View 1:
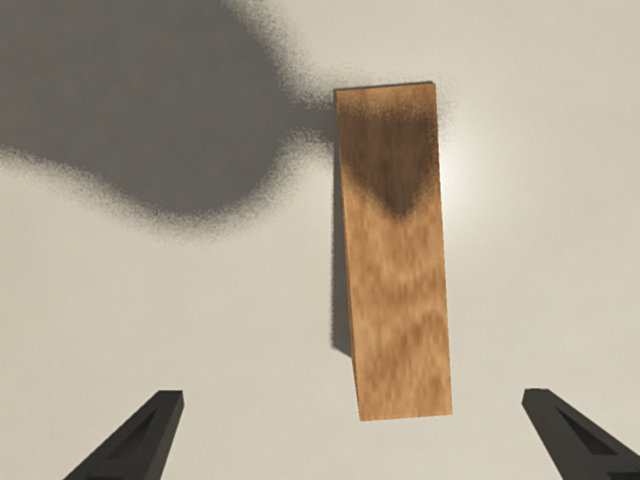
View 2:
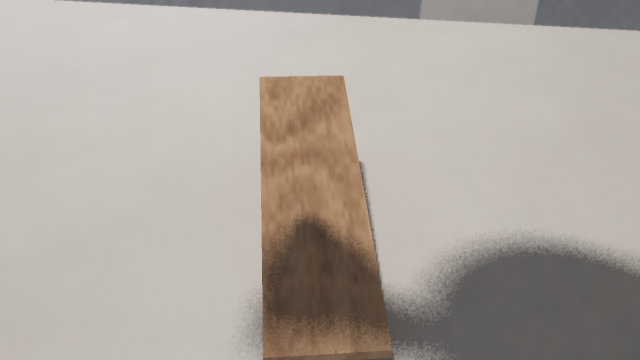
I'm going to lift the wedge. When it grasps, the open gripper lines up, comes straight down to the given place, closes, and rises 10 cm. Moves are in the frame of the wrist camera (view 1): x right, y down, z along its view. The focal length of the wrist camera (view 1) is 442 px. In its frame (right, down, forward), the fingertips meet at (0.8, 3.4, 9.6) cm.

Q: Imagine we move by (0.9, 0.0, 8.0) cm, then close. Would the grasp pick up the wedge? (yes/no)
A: yes

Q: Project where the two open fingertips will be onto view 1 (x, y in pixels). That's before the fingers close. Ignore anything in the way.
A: (267, 326) and (453, 326)

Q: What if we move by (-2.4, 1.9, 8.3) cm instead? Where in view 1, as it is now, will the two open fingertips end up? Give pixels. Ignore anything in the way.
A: (188, 372) and (371, 371)
